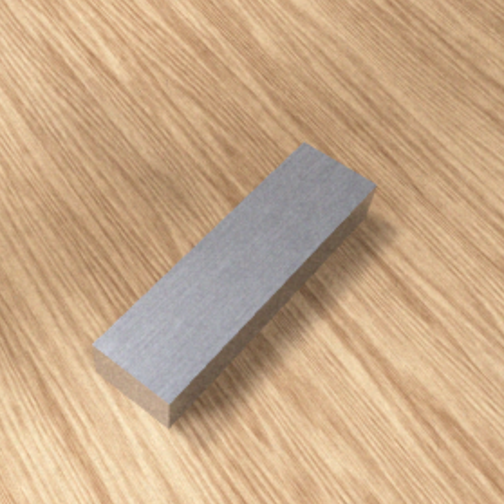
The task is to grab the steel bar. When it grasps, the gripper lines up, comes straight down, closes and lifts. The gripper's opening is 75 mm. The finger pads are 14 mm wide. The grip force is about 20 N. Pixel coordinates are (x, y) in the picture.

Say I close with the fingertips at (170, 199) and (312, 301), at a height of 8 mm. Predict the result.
It's held firmly, and lifts cleanly.
